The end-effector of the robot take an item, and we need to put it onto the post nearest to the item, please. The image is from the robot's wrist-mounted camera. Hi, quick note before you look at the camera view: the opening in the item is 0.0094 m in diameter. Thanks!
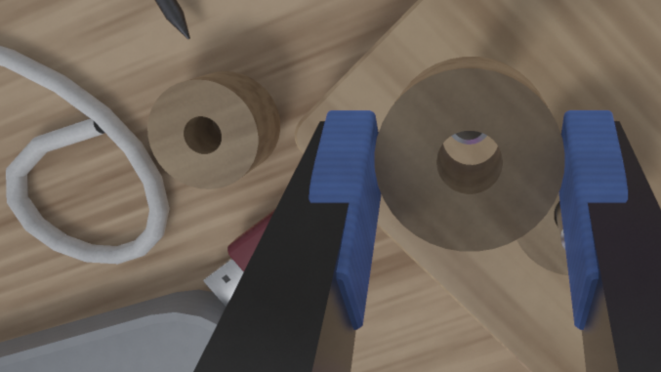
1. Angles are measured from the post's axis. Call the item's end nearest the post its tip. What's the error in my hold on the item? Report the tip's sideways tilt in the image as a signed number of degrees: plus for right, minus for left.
-3°

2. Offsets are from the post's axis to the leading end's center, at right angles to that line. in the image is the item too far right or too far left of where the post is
too far right

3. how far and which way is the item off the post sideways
1.0 mm right

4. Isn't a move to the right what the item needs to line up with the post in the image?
No
